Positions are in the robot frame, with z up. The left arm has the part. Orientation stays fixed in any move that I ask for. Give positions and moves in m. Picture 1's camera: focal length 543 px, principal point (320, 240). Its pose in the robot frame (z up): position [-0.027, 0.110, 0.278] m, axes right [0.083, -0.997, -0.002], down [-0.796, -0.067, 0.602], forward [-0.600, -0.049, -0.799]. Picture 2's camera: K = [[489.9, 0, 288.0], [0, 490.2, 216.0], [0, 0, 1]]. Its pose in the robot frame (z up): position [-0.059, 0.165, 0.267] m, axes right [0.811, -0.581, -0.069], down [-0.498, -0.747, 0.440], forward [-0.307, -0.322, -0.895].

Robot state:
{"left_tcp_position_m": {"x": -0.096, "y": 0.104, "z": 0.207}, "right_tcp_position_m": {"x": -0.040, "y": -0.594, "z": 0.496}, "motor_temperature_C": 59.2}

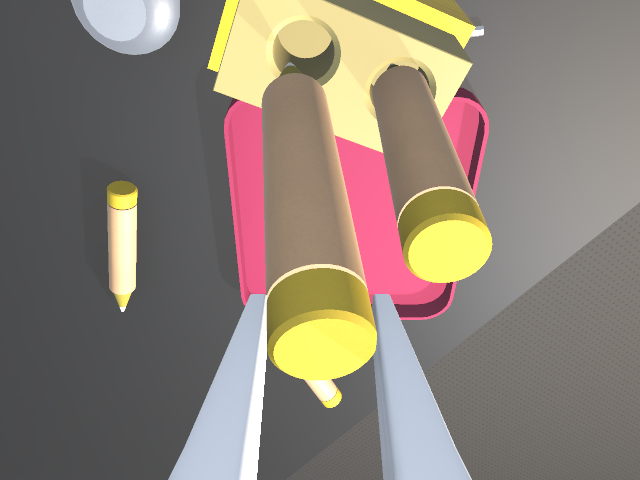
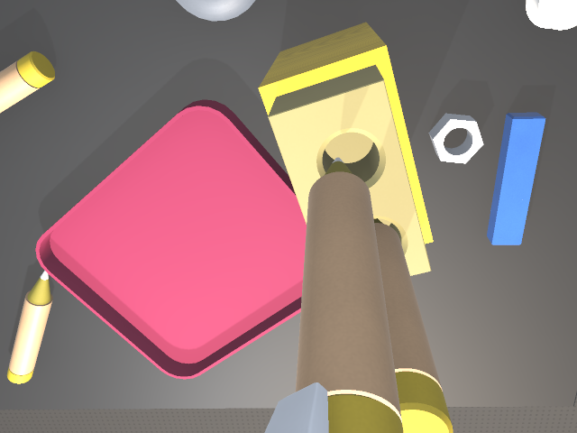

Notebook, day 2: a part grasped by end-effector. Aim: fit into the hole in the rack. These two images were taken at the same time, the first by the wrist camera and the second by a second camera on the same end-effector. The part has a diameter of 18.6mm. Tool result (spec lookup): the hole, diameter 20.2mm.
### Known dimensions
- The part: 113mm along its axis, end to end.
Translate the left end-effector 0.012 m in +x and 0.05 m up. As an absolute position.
{"x": -0.084, "y": 0.104, "z": 0.257}
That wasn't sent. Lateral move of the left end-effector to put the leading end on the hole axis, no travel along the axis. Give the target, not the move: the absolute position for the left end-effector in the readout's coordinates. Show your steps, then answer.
Now at {"x": -0.096, "y": 0.104, "z": 0.207}
Move by {"x": 0.003, "y": -0.004, "z": 0.000}
x: -0.096 + 0.003 = -0.093
y: 0.104 - 0.004 = 0.100
z: 0.207 + 0.000 = 0.207
Answer: {"x": -0.093, "y": 0.100, "z": 0.207}
